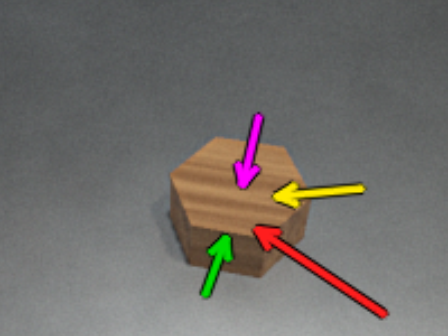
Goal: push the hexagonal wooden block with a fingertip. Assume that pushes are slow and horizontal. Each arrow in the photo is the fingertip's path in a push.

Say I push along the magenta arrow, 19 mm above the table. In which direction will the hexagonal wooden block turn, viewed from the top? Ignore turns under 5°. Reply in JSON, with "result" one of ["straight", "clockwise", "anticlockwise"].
{"result": "straight"}
